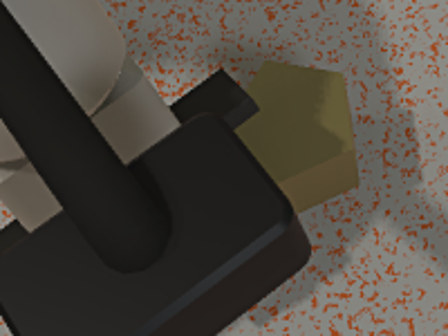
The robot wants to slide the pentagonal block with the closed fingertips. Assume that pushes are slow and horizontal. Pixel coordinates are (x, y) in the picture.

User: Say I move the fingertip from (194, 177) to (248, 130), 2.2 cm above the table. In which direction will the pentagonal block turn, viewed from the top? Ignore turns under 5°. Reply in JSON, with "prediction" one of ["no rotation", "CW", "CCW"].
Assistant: {"prediction": "CW"}
